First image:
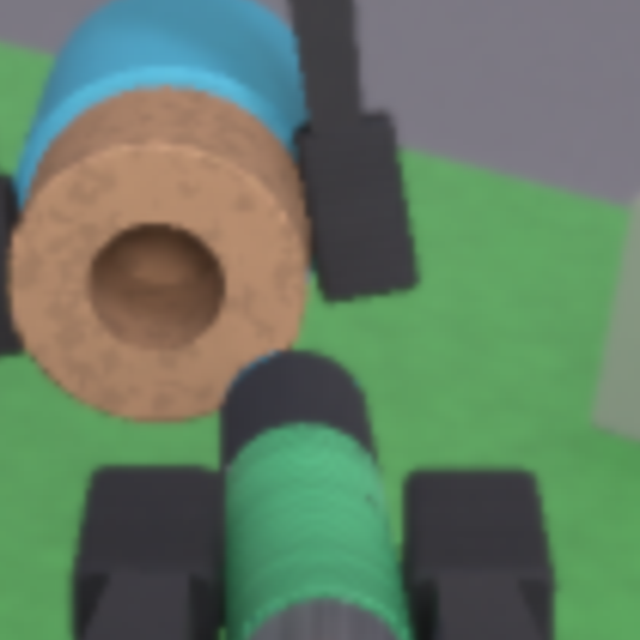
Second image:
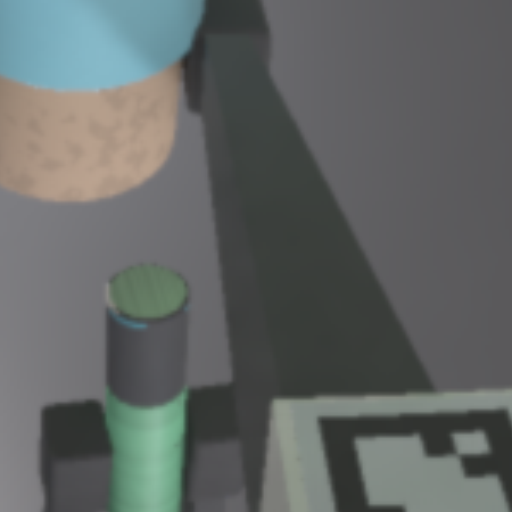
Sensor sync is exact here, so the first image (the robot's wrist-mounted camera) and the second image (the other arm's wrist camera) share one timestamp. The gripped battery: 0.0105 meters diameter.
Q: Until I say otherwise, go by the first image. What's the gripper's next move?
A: Tilt the gripped battery's tail end 2.2° left and 4.5° away from the camera, pivoting on its tip. Move the gripped battery 11.1 mm left and 1.8 mm away from the camera. Then push it straight in.
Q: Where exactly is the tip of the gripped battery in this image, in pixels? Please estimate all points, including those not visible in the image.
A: (293, 417)
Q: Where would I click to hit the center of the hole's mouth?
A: (156, 287)
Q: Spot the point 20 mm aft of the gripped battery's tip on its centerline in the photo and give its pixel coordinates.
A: (305, 520)
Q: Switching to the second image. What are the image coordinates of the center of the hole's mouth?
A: (65, 127)
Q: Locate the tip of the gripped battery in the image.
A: (147, 291)
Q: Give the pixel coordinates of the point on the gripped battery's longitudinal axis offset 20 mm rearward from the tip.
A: (145, 398)
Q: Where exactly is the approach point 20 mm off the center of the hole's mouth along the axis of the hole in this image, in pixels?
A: (58, 251)
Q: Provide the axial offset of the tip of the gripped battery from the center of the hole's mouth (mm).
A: 28.0 mm
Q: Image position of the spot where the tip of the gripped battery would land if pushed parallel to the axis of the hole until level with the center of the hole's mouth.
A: (166, 123)
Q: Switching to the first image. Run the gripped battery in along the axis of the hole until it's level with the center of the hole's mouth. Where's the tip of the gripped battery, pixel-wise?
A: (297, 279)
